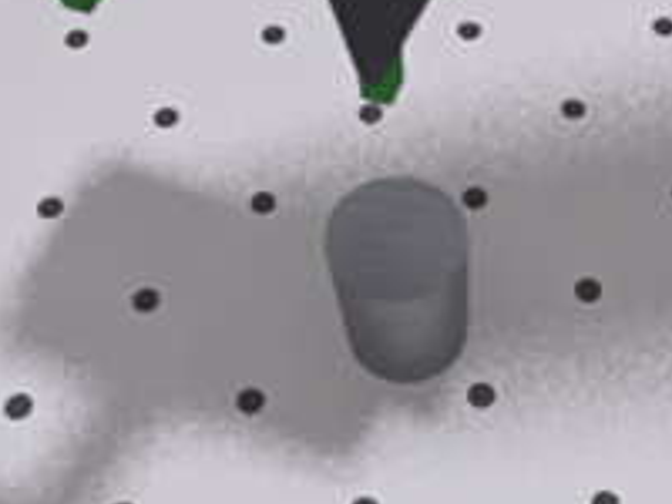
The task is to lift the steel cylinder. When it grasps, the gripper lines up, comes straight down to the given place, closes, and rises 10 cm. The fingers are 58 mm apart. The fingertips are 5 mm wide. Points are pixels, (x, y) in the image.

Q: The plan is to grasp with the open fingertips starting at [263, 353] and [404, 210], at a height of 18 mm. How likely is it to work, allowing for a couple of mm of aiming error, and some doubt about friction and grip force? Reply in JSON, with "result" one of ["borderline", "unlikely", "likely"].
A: {"result": "borderline"}
